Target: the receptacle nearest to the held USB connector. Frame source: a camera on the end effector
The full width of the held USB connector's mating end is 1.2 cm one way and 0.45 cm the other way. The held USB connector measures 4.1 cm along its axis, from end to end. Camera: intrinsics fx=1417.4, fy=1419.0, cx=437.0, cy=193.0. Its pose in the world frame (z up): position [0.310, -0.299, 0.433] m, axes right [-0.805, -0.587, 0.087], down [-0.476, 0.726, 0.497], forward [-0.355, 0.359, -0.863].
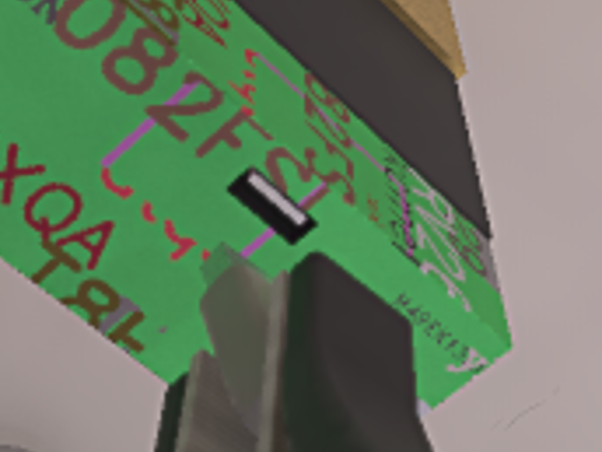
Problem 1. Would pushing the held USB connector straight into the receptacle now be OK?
No. Tilt the held USB connector's rear end 10.3° left and 12.0° away from the camera, pivoting on its leading end. Roll it 4.0° clockwise, as seen from its rear end. Shift the held USB connector 3.0 mm right and 3.5 mm towards the camera. Then push it straight in.
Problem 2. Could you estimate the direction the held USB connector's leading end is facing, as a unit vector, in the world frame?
[0.05, 0.27, -0.96]
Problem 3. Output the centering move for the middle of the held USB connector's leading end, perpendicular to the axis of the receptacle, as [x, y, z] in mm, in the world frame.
[-0.7, -4.6, 0.0]
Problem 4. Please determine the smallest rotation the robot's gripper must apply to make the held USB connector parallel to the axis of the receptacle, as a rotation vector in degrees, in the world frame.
[-16, 3, 0]
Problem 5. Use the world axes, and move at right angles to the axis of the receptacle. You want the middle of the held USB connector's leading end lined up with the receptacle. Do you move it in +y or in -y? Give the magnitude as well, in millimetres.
-y, 4.6 mm
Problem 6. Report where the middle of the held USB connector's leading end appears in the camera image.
[246, 279]
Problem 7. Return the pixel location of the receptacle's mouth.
[272, 206]
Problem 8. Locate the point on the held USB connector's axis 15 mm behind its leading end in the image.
[266, 326]
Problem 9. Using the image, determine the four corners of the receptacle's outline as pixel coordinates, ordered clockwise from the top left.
[223, 188], [252, 164], [320, 223], [292, 247]
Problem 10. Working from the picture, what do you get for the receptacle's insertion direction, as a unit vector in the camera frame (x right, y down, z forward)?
[-0.09, -0.50, 0.86]
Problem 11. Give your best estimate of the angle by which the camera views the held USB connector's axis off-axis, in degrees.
23.3°
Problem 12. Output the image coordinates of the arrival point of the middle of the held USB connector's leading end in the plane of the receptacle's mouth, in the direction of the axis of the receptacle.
[249, 228]
